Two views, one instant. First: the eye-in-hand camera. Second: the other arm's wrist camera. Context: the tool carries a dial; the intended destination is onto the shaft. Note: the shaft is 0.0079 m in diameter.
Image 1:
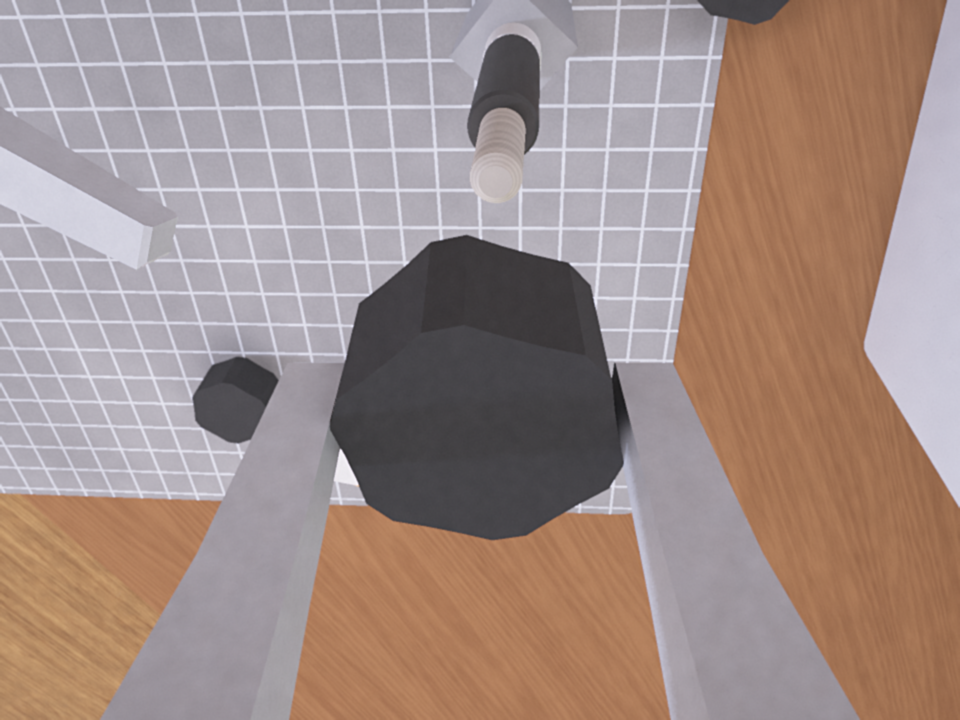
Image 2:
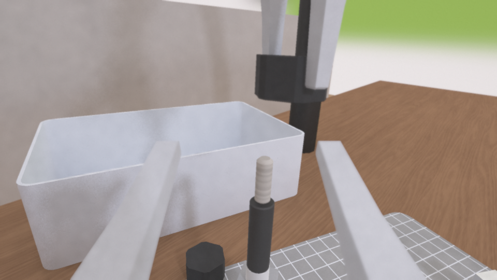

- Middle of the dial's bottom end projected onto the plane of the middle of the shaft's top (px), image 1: [492, 241]
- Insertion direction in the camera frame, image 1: [0.07, -0.59, 0.80]
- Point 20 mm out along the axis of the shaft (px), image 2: [267, 117]
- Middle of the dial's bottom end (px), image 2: [289, 97]
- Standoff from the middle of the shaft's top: 28.3 mm
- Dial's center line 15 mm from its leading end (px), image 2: [292, 62]
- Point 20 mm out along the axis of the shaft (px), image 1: [487, 245]
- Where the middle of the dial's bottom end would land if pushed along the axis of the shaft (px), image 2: [283, 155]
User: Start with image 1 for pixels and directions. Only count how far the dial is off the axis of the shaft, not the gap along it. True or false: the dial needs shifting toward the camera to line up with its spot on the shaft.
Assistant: True
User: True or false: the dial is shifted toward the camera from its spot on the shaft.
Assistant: False
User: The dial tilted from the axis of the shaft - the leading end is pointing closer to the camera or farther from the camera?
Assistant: Closer
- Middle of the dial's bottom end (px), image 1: [479, 346]
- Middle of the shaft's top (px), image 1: [495, 182]
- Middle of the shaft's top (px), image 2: [265, 158]
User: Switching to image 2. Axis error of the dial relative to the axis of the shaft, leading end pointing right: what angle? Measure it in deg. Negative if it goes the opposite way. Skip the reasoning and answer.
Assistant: 0
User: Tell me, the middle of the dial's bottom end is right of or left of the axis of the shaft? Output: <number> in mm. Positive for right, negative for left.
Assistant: 8.6
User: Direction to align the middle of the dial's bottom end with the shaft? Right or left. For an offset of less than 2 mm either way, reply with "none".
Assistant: Left
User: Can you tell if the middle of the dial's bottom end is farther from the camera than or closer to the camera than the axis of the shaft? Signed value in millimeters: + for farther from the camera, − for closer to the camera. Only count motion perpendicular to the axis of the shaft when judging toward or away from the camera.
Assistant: 4.6
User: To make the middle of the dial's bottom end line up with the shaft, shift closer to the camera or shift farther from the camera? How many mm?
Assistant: Closer, 4.6 mm
